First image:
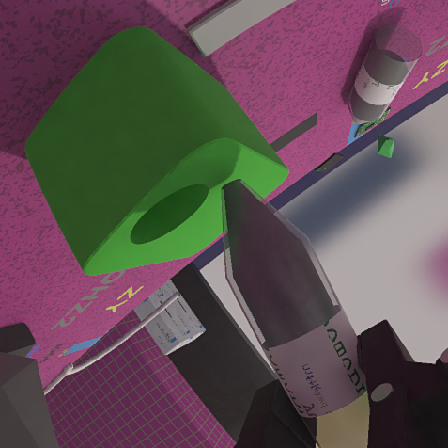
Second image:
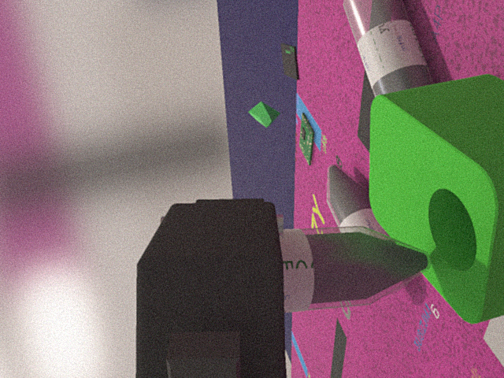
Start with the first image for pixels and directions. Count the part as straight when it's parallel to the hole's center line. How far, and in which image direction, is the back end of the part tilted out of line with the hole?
10° to the left
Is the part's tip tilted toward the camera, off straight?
Yes.
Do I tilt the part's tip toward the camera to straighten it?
No.
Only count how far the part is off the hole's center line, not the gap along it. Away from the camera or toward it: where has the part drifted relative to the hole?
Away from it
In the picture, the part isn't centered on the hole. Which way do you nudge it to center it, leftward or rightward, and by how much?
Leftward, 18.0 mm
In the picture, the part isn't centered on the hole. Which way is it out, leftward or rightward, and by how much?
Rightward, 18.0 mm
